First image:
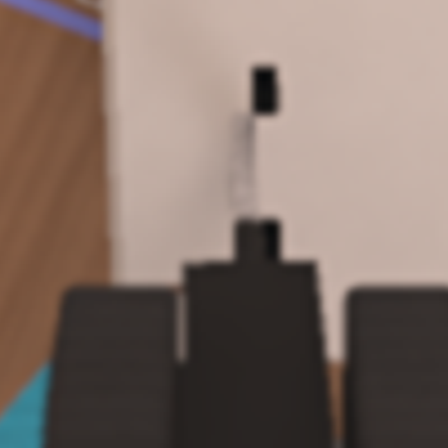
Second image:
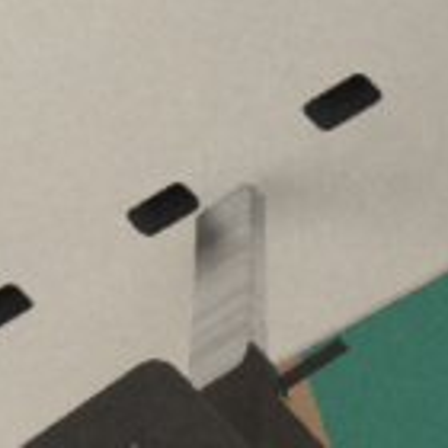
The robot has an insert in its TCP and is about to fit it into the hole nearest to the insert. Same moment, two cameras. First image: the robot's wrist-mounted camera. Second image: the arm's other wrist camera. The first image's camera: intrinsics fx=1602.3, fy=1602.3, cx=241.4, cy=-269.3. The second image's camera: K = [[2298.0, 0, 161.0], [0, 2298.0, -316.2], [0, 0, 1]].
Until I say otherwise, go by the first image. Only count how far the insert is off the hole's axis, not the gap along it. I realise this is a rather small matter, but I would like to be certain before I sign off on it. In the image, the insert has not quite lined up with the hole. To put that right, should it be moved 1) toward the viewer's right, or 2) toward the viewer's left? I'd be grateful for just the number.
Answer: 1

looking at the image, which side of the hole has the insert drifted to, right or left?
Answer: left

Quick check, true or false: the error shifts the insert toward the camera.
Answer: False

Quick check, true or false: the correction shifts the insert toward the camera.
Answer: True

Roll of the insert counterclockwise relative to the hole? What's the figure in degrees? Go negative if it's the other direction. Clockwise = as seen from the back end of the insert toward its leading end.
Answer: -1

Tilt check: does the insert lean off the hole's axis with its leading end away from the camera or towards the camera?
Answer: Towards

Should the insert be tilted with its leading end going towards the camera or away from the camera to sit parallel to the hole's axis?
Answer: Away

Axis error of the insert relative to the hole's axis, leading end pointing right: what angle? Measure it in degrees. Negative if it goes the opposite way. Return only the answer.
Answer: -1
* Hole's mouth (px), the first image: [265, 90]
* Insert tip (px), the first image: [242, 134]
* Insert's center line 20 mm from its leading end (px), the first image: [248, 305]
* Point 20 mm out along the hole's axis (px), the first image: [270, 206]
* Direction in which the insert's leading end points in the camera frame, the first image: [-0.02, -0.30, 0.95]
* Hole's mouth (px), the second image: [163, 209]
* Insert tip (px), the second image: [230, 210]
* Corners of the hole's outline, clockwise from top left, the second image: [121, 213], [179, 178], [205, 205], [147, 240]
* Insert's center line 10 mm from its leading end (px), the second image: [228, 326]
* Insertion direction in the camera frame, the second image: [0.15, -0.44, 0.88]
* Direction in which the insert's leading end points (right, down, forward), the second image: [0.04, -0.33, 0.94]
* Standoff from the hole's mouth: 0.0004 m
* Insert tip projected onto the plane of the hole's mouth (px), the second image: [231, 205]
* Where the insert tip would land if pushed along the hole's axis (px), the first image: [242, 132]

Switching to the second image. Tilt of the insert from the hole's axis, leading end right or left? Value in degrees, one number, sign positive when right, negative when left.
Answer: -5

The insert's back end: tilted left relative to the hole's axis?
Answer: No
